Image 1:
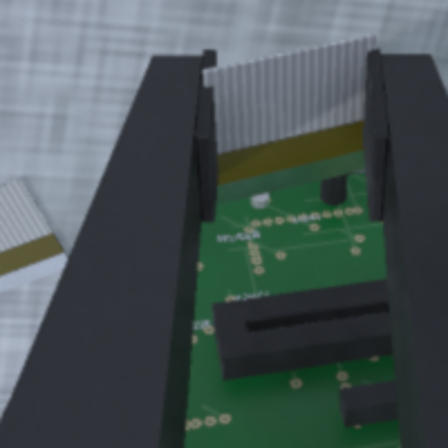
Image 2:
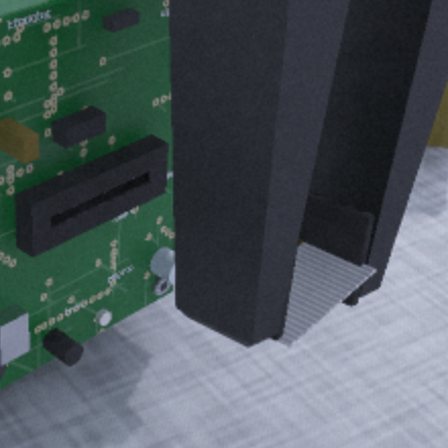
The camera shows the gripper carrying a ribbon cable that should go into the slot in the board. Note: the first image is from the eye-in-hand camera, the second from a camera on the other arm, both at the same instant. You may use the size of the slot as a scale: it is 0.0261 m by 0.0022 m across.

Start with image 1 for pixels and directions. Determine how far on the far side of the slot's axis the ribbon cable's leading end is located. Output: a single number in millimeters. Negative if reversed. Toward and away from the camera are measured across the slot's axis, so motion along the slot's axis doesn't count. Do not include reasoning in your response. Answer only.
0.3
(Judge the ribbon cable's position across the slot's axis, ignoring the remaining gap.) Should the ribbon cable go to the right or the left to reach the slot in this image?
The right
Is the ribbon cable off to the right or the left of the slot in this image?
The left
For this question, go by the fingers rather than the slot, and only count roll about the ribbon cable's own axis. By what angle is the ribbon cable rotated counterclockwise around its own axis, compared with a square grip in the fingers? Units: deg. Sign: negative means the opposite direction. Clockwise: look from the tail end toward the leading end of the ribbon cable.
19
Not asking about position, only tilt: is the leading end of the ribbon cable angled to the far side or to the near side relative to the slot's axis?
Far side
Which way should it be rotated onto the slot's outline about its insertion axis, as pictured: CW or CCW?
CW
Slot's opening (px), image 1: [326, 314]
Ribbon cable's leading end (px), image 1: [292, 184]
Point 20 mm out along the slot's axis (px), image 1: [329, 221]
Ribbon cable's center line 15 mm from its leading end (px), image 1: [292, 108]
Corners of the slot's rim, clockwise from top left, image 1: [245, 321], [402, 298], [405, 308], [247, 331]
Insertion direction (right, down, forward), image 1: [-0.01, 0.85, 0.53]
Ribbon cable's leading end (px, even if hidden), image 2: [223, 254]
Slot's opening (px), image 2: [103, 198]
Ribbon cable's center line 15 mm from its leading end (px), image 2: [287, 284]
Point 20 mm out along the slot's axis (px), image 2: [176, 242]
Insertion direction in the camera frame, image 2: [-0.71, -0.41, 0.57]
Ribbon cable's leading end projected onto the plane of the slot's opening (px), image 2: [123, 195]
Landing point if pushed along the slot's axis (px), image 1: [291, 312]
